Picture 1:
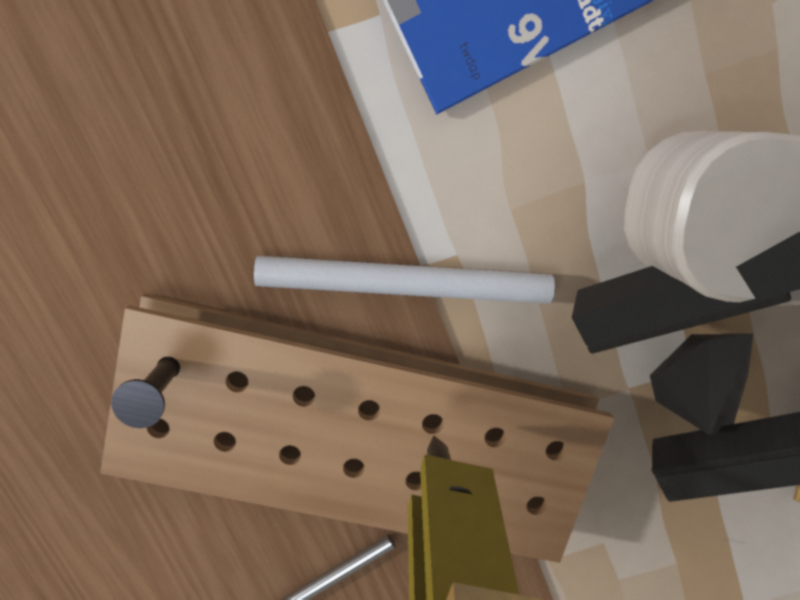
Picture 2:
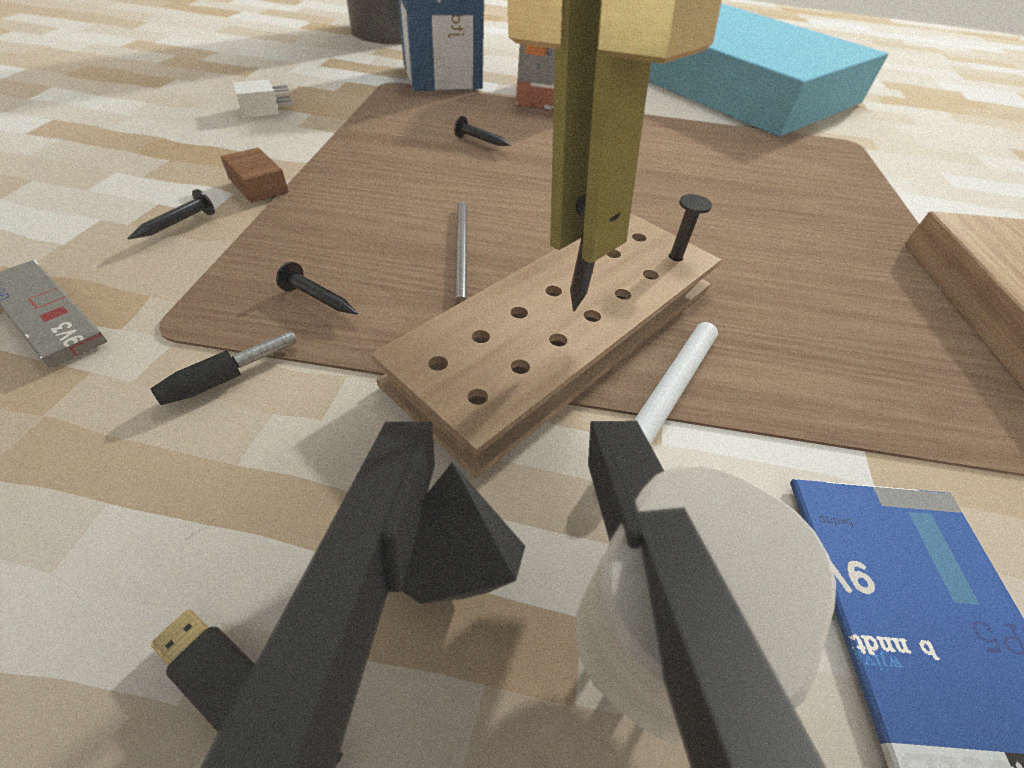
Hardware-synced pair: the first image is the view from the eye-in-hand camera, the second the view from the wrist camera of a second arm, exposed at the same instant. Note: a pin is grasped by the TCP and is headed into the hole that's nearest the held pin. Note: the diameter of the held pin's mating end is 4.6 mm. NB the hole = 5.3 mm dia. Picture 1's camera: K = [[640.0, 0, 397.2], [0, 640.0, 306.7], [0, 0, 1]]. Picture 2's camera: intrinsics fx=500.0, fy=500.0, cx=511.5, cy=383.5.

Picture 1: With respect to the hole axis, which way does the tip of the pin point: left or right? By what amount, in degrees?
1 deg left
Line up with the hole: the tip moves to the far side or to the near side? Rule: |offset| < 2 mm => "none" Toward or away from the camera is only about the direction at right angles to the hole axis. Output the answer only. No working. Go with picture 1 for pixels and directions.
far side
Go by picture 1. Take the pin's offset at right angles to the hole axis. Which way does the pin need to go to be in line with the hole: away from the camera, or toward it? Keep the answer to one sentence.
It needs to go away from the camera.
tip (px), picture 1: [434, 436]
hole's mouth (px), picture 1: [432, 424]
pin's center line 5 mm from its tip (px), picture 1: [436, 447]
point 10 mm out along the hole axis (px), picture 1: [437, 444]
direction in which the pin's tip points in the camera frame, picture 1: [-0.06, -0.24, 0.97]
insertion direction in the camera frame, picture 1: [-0.04, -0.27, 0.96]
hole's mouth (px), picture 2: [558, 339]
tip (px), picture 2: [573, 310]
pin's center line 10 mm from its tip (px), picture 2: [580, 281]
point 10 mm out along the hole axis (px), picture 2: [563, 313]
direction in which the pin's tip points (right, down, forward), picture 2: [-0.08, 0.64, 0.77]
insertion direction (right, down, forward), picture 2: [-0.06, 0.66, 0.75]
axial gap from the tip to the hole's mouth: 11.5 mm
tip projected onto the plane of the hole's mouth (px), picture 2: [567, 341]
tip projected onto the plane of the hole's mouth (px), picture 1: [429, 414]
